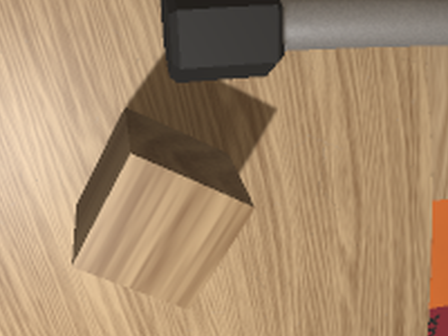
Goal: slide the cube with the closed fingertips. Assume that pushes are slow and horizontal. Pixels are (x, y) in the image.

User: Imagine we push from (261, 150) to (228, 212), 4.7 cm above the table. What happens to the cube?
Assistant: It slides, and turns clockwise by about 20° (seen from above).
